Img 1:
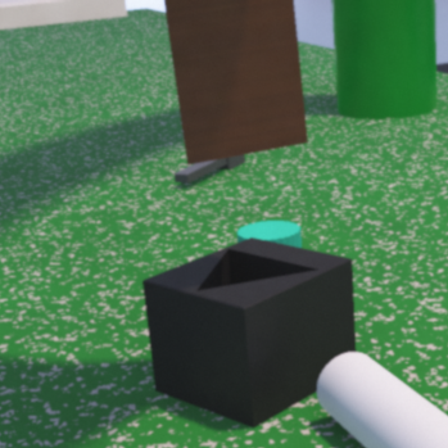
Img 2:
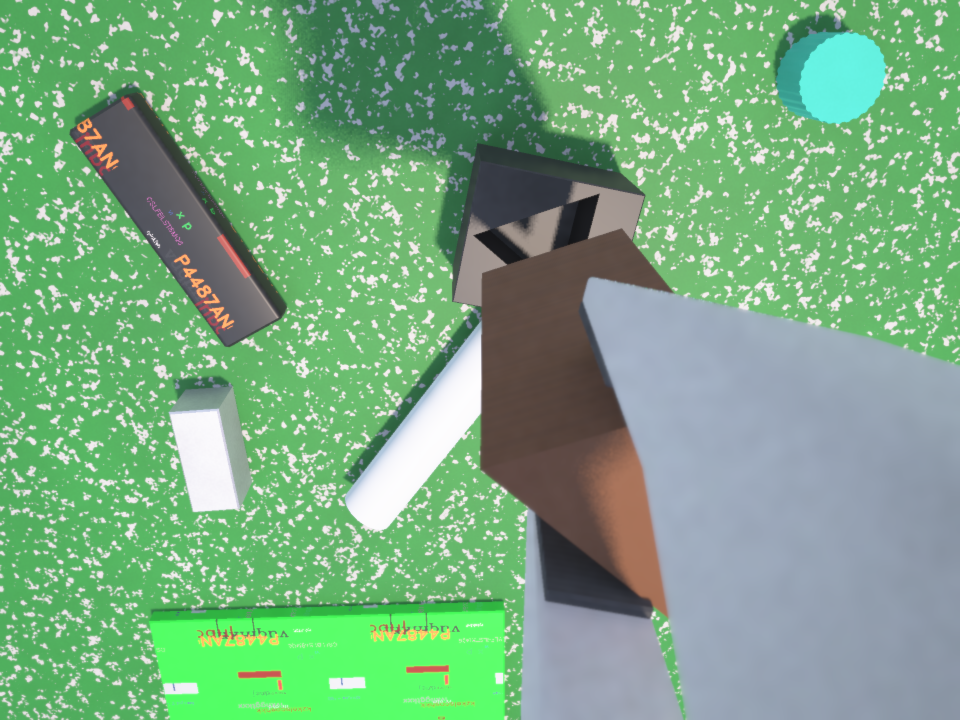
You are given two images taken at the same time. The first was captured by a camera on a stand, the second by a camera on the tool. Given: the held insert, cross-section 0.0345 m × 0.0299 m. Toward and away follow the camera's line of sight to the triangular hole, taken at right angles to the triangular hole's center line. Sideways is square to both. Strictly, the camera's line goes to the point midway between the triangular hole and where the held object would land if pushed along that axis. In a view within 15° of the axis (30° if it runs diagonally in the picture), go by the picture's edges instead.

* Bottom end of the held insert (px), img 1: [238, 146]
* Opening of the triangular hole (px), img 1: [248, 269]
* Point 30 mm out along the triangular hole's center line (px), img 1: [240, 169]
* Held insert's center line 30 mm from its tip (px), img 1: [225, 38]
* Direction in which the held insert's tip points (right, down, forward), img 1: [0.11, 0.92, 0.37]
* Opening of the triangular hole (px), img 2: [546, 249]
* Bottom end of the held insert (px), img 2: [562, 289]
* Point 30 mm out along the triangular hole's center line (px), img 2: [559, 281]
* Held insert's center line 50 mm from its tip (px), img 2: [588, 365]
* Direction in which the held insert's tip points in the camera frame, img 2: [0.00, -0.35, 0.94]
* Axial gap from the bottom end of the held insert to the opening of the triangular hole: 37 mm
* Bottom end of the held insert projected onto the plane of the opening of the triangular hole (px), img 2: [546, 250]
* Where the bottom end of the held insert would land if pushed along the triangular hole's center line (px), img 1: [248, 269]
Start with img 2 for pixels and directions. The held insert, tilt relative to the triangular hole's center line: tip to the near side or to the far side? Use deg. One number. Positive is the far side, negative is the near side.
2
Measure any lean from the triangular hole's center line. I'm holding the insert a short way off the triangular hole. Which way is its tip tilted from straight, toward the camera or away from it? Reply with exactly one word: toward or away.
away
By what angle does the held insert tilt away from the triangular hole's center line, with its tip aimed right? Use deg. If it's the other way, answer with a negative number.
1
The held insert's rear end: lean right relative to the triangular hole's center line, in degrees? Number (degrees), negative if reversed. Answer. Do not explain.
-1
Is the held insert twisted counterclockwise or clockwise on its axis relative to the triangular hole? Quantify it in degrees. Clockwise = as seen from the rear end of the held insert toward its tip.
0°
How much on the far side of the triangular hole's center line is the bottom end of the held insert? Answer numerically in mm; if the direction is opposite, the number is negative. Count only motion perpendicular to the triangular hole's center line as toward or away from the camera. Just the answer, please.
0
